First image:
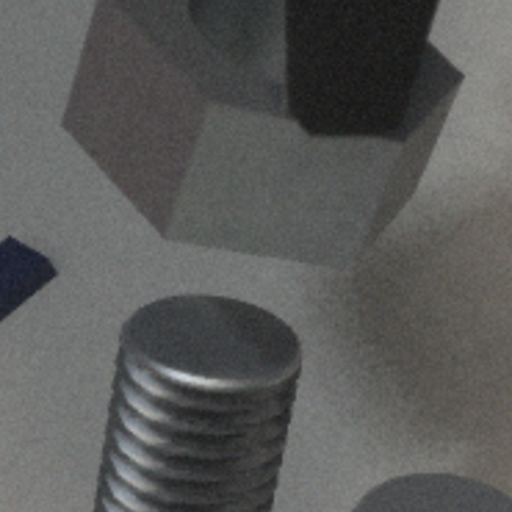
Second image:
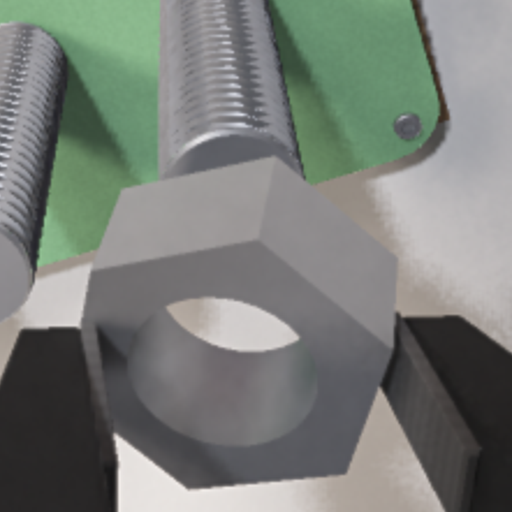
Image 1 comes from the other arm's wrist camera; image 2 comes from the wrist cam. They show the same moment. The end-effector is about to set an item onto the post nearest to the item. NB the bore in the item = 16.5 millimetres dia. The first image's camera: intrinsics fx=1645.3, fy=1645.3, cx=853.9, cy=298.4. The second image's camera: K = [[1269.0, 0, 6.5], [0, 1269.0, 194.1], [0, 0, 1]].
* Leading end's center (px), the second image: (240, 283)
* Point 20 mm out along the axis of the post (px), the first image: (251, 139)
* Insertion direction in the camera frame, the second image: [0.11, -0.48, 0.87]
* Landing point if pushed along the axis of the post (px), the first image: (215, 336)
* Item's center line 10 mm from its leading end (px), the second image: (226, 348)

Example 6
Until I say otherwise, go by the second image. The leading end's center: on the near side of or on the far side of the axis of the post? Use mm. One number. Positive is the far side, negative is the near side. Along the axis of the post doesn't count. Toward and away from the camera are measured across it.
0
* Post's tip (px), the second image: (232, 195)
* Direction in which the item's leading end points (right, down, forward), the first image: [-0.46, 0.75, 0.48]
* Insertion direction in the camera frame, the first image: [-0.31, 0.85, 0.42]
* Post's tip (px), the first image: (215, 336)
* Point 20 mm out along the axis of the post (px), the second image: (242, 297)

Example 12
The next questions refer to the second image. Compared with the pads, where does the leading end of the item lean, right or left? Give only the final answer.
Right
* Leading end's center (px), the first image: (246, 164)
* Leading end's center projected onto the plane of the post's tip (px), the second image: (232, 195)
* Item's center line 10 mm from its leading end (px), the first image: (280, 69)

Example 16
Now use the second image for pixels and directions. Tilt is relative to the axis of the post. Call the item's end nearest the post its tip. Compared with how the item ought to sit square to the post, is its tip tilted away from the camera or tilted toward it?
Toward it

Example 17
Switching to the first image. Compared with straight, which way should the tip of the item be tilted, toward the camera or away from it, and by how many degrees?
Toward the camera, 8°

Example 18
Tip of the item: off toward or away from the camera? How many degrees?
Away, 8°

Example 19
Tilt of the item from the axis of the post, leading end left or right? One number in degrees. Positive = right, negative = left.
-7
